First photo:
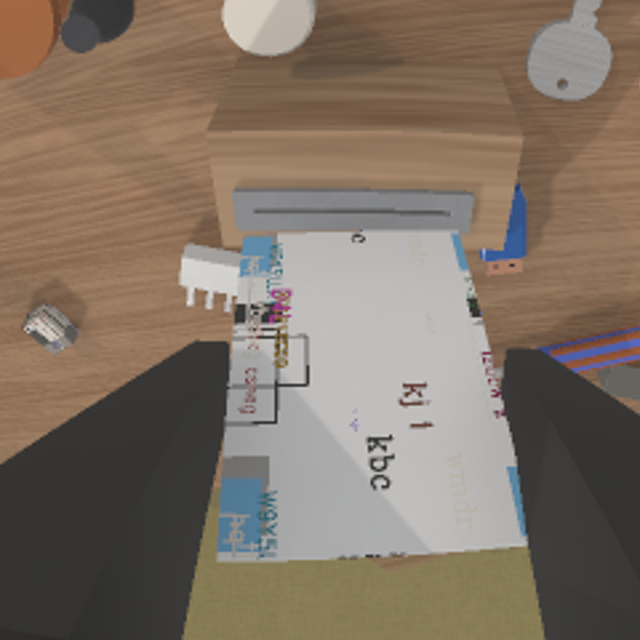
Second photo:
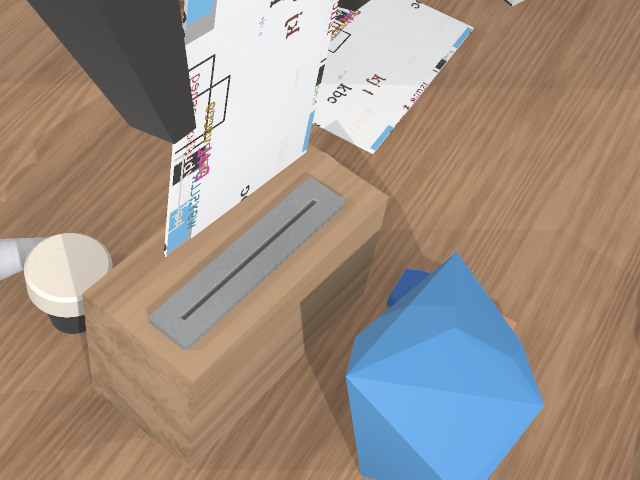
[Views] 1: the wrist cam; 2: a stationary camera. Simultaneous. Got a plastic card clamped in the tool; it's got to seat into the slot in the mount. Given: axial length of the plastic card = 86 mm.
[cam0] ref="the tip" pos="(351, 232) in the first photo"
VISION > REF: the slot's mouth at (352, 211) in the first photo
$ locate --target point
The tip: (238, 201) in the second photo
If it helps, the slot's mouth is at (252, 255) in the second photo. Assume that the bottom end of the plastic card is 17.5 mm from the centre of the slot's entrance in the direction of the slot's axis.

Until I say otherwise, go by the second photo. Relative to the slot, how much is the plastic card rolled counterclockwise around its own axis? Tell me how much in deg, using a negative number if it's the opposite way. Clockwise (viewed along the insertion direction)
-1
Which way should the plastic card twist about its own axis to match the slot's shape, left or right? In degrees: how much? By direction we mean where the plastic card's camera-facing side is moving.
1° right
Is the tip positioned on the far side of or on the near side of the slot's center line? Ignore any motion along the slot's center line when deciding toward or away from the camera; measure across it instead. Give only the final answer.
far side
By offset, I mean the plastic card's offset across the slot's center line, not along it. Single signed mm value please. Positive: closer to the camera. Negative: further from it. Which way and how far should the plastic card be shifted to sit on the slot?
3.9
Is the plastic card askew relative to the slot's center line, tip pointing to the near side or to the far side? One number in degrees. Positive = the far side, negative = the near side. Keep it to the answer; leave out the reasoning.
-3
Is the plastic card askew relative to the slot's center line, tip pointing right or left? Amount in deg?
3° left
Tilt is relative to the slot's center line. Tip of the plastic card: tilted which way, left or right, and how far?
3° to the left
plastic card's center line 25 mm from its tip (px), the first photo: (357, 301)
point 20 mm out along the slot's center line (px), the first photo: (350, 258)
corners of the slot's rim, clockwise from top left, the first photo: (258, 209), (447, 212), (447, 215), (258, 213)
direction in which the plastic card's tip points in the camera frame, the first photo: [-0.07, -0.74, 0.67]
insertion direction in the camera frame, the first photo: [0.00, -0.74, 0.68]
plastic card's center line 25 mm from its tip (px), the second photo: (249, 130)
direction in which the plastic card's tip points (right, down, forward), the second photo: [-0.16, 0.65, 0.74]
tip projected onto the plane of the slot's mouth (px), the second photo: (235, 242)
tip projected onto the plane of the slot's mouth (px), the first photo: (353, 193)
